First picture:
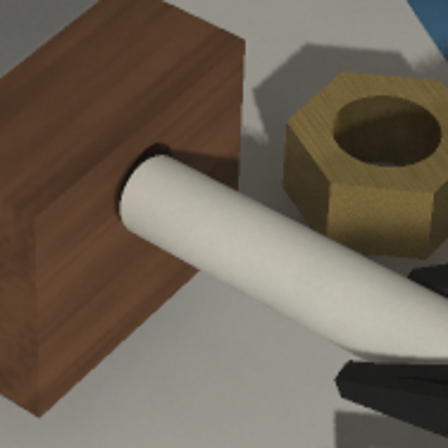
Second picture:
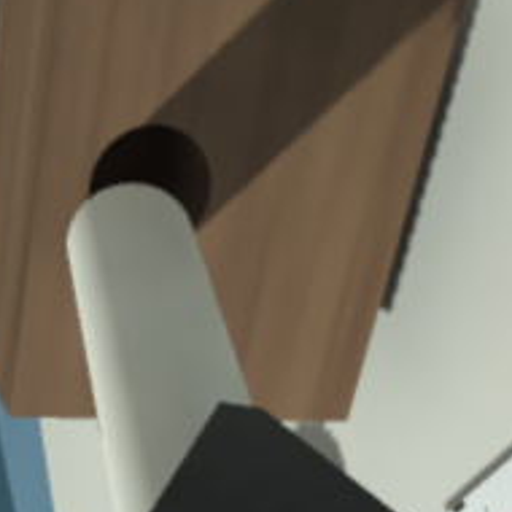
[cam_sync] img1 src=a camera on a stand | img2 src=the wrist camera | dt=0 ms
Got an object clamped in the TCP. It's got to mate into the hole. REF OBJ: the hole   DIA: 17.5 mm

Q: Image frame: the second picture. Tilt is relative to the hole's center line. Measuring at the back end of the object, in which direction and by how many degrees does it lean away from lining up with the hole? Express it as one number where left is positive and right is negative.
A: +11°

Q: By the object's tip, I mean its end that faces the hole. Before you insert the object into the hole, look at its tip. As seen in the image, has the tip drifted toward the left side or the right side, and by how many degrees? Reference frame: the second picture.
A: The right side, 11 degrees

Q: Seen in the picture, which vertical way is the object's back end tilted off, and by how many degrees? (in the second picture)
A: Down, 6°

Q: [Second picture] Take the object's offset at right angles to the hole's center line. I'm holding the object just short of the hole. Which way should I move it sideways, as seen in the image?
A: Right.

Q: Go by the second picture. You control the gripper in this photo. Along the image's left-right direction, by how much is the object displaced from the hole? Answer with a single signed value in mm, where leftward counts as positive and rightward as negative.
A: +5.0 mm

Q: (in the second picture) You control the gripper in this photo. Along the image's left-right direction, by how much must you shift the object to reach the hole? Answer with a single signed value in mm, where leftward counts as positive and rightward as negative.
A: -5.0 mm

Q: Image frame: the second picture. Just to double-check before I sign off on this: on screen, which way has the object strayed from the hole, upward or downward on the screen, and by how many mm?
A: Downward, 4.5 mm

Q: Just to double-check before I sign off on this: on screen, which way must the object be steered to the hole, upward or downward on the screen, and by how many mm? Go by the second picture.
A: Upward, 4.5 mm

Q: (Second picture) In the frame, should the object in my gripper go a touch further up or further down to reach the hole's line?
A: up
